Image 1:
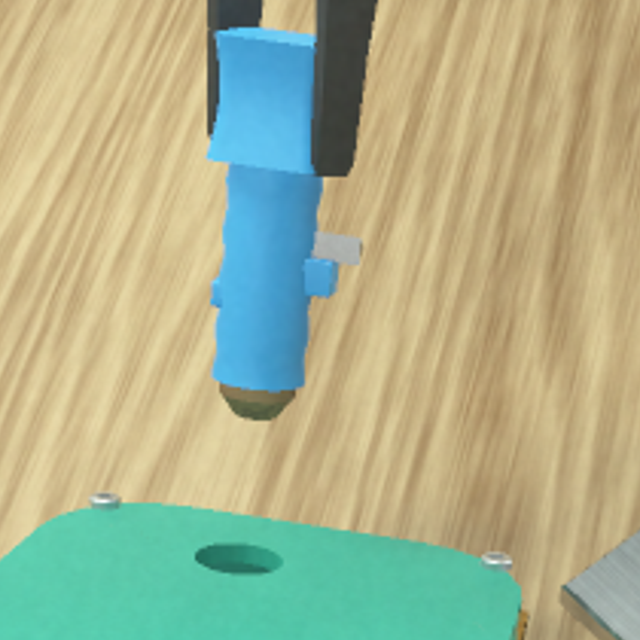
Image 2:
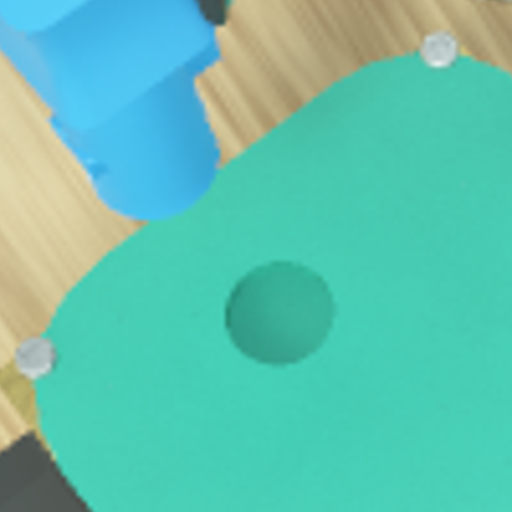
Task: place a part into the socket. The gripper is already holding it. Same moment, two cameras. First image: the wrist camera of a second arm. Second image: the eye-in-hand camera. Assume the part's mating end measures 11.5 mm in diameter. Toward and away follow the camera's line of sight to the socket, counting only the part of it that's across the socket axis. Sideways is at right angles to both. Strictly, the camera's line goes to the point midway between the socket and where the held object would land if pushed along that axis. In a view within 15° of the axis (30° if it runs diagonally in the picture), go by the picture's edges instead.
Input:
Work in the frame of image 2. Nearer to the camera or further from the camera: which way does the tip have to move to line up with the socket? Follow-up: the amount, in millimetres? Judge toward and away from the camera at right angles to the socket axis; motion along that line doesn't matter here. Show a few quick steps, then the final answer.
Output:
Image 2: tip at (163, 181), socket at (279, 312)
Image 1: tip at (255, 414), socket at (239, 558)
Let g be the gap along the axis, d the offset away from image 2's camera, and s the offset to the right in image 2
s ≈ -6.5 mm
In image 2 it looks 18.1 mm out along the axis: 0.35 g + 0.93 d + 0.04 s = 18.1
In image 1 it looks 22.0 mm out along the axis: 0.94 g + 0.3 d - 0.17 s = 22.0
Solving: g = 18.1 mm, d = 12.9 mm
Answer: 12.9 mm nearer
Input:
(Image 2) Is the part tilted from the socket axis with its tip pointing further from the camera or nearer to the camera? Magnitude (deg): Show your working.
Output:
Tip at (163, 181)
30 mm back along its center line: (104, 51)
If it were straight, that would be at (106, 53)
The difference has a component of 2.6 px further from the camera
At about 9.14 px/mm, that's 2.6 / 9.14 = 0.3 mm
Its back end leans asin(0.3 / 30) = 1° that way, so its tip points nearer to the camera
Answer: 1° nearer
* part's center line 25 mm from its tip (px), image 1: (269, 251)
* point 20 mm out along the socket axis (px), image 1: (249, 428)
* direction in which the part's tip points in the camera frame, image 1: [-0.12, 0.95, 0.30]
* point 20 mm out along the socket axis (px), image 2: (257, 250)
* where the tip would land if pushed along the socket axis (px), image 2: (191, 242)
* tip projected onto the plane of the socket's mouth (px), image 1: (246, 527)
